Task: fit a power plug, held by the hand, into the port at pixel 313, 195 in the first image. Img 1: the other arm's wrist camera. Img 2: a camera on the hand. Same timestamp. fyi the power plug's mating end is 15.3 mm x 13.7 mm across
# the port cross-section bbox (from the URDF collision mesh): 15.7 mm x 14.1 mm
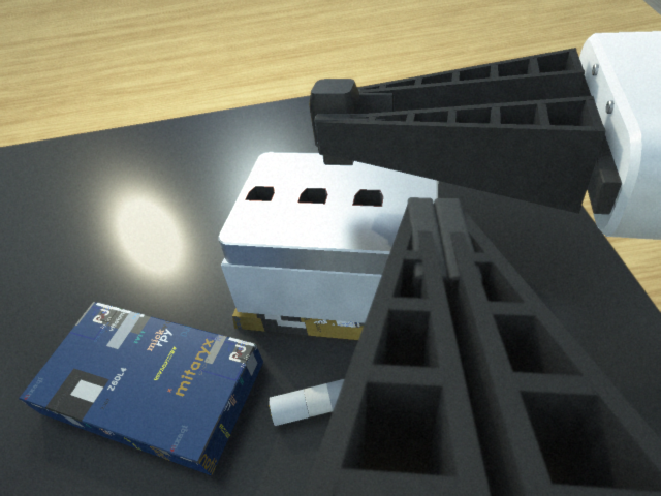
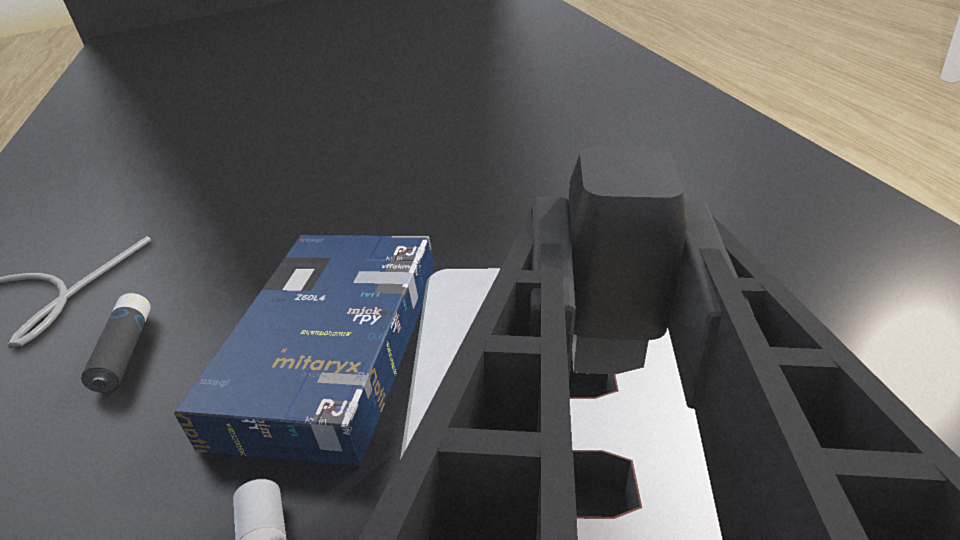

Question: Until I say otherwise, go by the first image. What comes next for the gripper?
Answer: Roll the power plug 3.3° counterclockwise, as seen from its tail end. Move the power plug 17 mm left and 4 mm away from the camera. Then guide it straight in.
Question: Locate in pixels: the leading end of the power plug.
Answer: (341,158)
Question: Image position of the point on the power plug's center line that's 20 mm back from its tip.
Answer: (337,124)
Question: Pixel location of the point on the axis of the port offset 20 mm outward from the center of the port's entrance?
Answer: (309,165)
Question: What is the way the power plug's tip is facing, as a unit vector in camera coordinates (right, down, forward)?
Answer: [0.11, 0.72, 0.68]
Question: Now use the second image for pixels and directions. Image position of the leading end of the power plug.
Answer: (606,348)
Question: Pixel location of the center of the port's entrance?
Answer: (584,373)
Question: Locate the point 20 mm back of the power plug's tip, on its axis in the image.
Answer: (616,266)
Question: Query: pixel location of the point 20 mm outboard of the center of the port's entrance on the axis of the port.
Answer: (591,311)
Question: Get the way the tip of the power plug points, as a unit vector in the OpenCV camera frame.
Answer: [0.02, 0.82, 0.57]
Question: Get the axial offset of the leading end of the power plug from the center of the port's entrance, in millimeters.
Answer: 25
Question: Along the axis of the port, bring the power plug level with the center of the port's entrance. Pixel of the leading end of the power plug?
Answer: (595,429)
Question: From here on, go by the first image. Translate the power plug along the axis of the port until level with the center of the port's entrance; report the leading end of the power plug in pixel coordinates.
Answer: (344,196)
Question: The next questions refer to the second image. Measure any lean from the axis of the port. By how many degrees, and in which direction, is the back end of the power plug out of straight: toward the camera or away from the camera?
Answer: 1.6°, away from the camera
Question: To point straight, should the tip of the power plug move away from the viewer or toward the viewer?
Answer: away
